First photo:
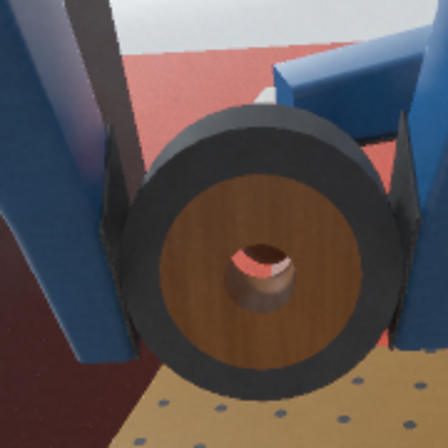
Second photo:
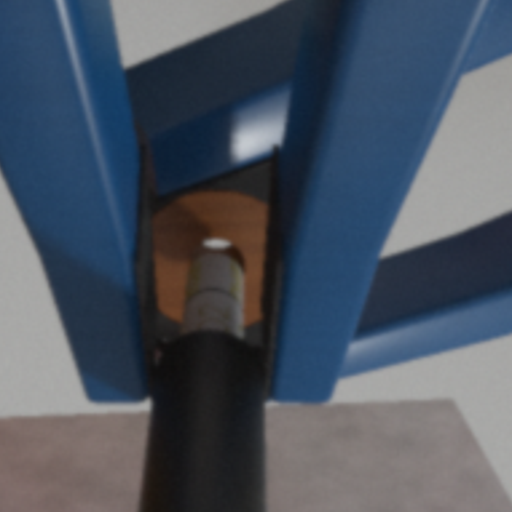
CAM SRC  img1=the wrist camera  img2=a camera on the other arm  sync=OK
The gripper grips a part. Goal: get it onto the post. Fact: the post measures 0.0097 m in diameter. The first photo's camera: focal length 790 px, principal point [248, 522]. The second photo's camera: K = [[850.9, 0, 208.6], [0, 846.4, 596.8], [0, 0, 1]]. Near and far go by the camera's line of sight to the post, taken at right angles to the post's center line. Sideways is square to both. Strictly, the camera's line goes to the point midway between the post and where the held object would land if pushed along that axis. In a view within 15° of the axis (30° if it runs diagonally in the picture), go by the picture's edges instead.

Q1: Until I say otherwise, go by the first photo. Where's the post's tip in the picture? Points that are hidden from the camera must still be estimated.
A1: [265, 238]

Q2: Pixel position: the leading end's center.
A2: [261, 245]

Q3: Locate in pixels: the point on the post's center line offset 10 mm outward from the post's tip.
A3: [254, 264]

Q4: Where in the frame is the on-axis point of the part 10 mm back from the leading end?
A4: [260, 271]

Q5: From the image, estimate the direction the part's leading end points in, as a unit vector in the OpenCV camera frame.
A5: [0.03, -0.65, 0.76]

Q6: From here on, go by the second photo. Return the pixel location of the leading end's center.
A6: [216, 266]

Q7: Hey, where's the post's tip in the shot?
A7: [214, 275]

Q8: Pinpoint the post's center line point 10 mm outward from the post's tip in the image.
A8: [216, 247]

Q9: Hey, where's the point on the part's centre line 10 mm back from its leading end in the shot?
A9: [217, 231]

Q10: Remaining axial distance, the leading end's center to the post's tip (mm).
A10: 3.2 mm

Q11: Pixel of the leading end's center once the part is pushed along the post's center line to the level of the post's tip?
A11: [216, 275]

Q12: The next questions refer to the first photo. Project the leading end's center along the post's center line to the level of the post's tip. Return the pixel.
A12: [265, 237]

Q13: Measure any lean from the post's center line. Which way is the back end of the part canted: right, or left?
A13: It's canted right.

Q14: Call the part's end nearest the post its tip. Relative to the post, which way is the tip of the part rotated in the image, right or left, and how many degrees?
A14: Left, 8 degrees

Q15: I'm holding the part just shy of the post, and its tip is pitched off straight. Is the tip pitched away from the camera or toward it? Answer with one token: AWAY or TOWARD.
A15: AWAY

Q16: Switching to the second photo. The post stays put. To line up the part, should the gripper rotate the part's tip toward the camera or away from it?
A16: Rotate the tip 8° toward the camera.
